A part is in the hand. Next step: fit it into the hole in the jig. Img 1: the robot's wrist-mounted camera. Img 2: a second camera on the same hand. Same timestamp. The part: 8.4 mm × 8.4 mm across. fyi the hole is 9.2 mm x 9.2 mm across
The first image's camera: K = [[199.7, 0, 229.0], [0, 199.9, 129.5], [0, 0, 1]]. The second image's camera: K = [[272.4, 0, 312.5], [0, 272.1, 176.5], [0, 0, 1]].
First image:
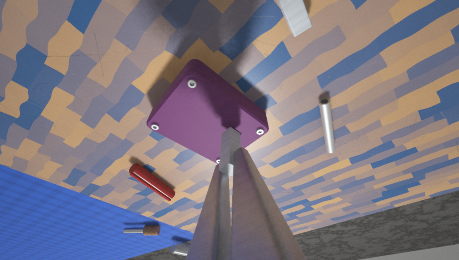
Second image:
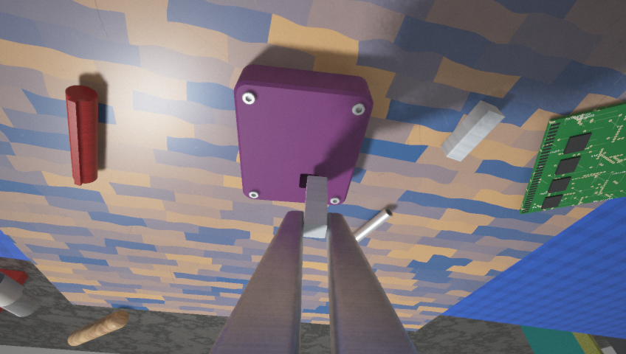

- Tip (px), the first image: (231, 134)
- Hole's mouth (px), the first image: (232, 134)
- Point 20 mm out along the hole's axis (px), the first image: (232, 159)
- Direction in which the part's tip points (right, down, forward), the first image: [0.02, -0.71, 0.70]
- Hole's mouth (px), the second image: (309, 181)
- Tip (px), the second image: (316, 183)
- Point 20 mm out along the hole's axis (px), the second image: (309, 216)
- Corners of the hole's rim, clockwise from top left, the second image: (300, 173), (320, 174), (318, 189), (298, 187)
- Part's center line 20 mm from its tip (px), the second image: (315, 220)
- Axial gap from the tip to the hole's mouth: 4.3 mm
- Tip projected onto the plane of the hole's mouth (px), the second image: (316, 176)
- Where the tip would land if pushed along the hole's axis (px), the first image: (231, 129)

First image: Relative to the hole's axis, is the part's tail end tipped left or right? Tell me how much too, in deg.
Left, 1.4°

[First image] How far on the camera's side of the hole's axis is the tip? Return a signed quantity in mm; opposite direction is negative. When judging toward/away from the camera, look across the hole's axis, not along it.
+4.3
